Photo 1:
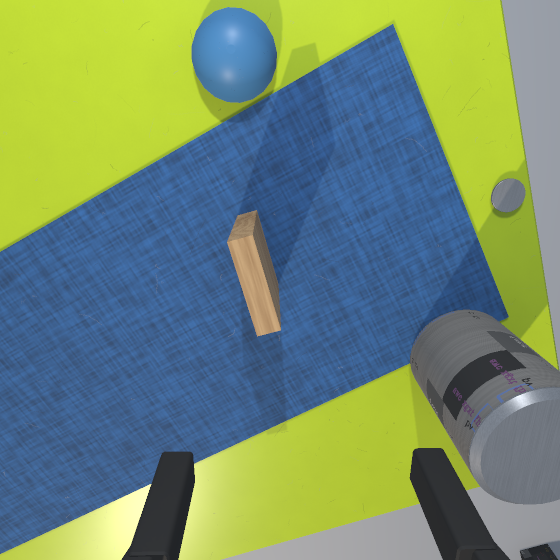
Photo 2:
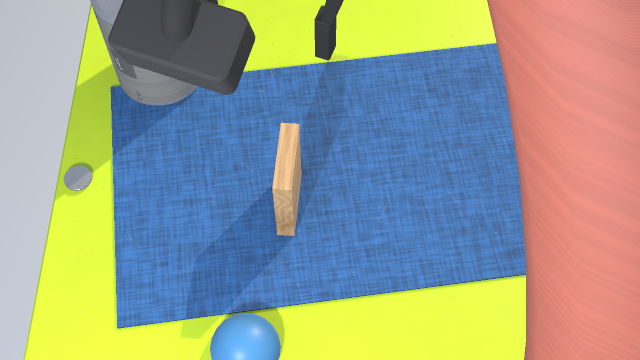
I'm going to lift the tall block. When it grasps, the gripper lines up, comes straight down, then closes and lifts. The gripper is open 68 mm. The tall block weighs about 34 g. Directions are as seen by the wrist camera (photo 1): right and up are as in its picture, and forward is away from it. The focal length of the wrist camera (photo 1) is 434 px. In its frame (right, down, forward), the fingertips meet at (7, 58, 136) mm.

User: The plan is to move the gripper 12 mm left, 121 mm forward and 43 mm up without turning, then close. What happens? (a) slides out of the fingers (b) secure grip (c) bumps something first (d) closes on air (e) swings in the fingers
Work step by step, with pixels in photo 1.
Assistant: Open fingertips: (214, 306) and (328, 305)
Their height above the table: 51 mm
Way in: clear.
The fingers overlap it by 25 mm from their tips.
Width at the pads: 16 mm
Once gripped, the pads press on it head-on.
Weight: about 34 g
Center of mass: (257, 266), 22 mm horizontally from the middle of where it's gripped
The pads can hold that.
Answer: b

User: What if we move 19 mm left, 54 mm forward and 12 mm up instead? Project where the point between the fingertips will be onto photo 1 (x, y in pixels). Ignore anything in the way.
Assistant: (252, 384)

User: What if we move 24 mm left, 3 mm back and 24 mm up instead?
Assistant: (225, 390)
